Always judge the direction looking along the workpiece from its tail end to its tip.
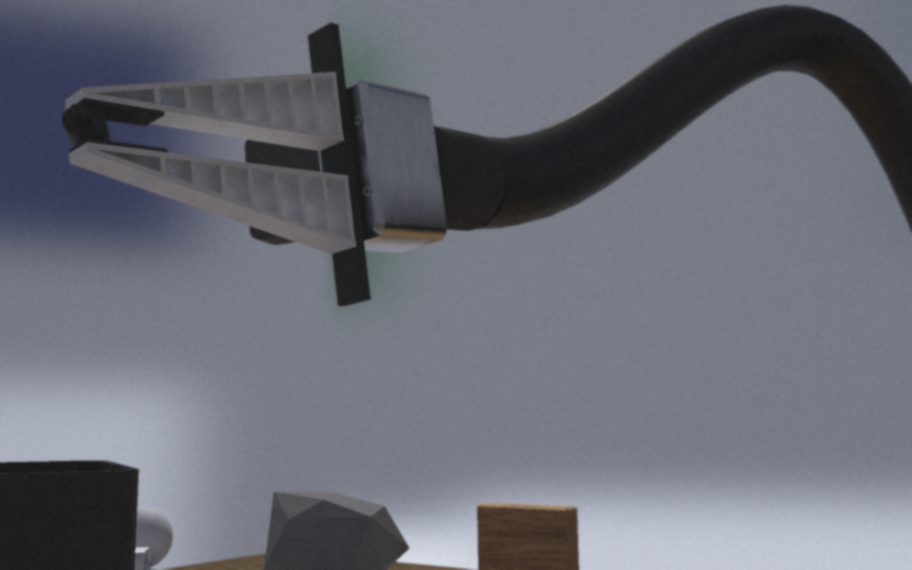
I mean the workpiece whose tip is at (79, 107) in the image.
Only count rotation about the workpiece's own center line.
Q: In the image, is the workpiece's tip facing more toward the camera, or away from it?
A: toward
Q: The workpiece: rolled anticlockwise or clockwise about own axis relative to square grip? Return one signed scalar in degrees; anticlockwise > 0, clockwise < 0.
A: 16
